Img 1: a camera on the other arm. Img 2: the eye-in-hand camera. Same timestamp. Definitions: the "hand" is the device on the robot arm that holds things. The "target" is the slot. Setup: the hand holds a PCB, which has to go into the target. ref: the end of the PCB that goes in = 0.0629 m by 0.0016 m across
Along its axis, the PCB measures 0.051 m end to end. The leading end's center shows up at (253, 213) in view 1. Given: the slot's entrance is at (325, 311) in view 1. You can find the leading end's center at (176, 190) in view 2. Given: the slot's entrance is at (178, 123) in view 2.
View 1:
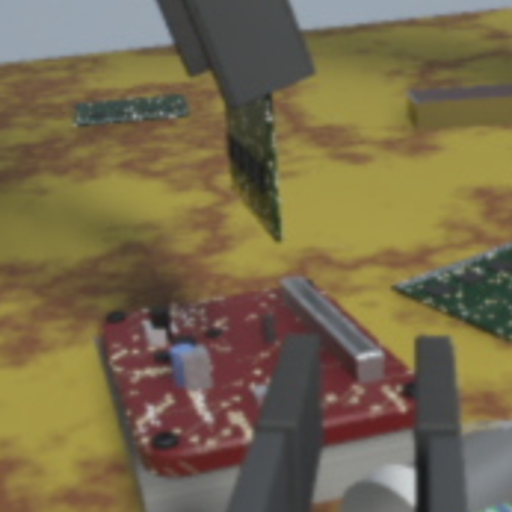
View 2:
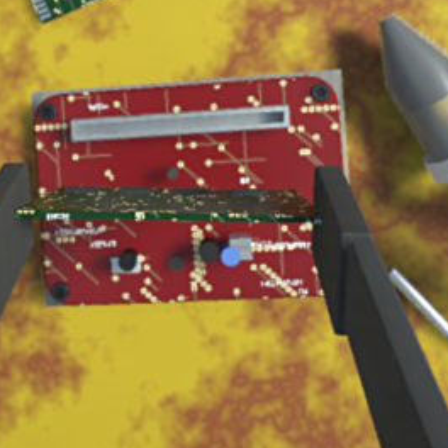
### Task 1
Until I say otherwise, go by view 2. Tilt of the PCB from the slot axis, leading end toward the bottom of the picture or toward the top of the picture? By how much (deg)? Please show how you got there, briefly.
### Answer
Leading end at (176, 190)
50 mm back along its center line: (164, 216)
If it were straight, that would be at (166, 220)
The difference has a component of 4.6 px toward the top of the picture
At about 4.86 px/mm, that's 4.6 / 4.86 = 0.9 mm
Its back end leans asin(0.9 / 50) = 1° that way, so its leading end points toward the bottom of the picture
Final answer: down, 1°

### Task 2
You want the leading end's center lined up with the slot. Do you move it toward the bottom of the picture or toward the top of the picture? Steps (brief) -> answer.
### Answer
Leading end at (176, 190), slot at (178, 123)
Gap along the axis ≈ 30.1 mm
Pushed straight in, it lands at (180, 178)
Its miss has a component of 54.5 px toward the bottom of the picture
Scale that way ≈ 3.21 px/mm
Offset = 54.5 / 3.21 = 17.0 mm
Final answer: up

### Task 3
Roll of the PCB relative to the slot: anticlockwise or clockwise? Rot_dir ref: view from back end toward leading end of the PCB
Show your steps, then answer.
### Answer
Across its leading end, its midline runs from (66, 188) to (290, 191)
Matched to the slot, that would run from (66, 196) to (290, 183)
So it's rolled about 4° clockwise
Final answer: clockwise

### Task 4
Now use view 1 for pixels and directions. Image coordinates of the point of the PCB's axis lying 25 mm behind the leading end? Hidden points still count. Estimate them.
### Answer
(246, 117)

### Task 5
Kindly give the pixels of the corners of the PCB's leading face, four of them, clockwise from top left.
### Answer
(232, 190), (237, 189), (281, 241), (274, 242)

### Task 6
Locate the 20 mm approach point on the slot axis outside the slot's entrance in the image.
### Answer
(319, 240)

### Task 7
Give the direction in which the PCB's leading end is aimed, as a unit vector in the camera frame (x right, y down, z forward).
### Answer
[0.06, 0.96, 0.26]

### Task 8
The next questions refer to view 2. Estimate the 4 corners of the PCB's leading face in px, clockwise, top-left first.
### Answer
(66, 185), (290, 188), (290, 194), (66, 191)

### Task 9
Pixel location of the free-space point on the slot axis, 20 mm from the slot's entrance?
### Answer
(175, 126)

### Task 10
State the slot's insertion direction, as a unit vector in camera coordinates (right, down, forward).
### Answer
[0.12, 0.00, 0.99]

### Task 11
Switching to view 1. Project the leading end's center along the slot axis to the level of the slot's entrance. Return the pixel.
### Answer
(264, 321)
